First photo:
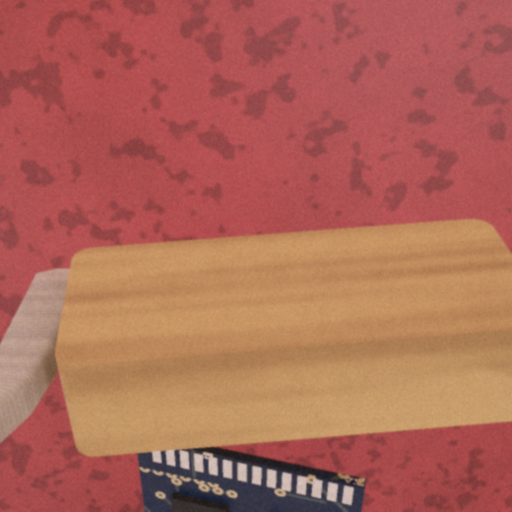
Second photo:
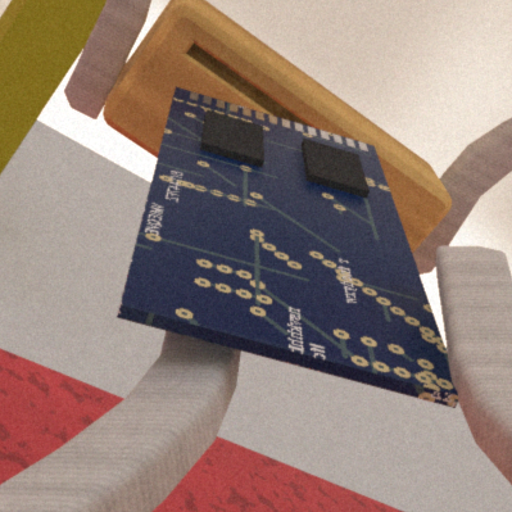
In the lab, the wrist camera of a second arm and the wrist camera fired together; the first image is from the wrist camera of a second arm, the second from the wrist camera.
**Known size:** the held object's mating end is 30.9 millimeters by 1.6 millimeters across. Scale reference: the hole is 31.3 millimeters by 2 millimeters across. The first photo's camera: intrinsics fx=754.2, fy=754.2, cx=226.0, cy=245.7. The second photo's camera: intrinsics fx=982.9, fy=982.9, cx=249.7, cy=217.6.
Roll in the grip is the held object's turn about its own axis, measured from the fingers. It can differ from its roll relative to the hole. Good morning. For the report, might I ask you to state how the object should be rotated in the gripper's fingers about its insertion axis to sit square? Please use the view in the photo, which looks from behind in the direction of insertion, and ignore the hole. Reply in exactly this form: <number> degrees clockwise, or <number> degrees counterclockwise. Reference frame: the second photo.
20 degrees counterclockwise

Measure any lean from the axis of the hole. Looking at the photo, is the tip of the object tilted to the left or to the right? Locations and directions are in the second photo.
To the right.

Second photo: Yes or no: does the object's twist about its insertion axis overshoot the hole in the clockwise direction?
No

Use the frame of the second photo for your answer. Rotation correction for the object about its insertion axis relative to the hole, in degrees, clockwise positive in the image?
+19
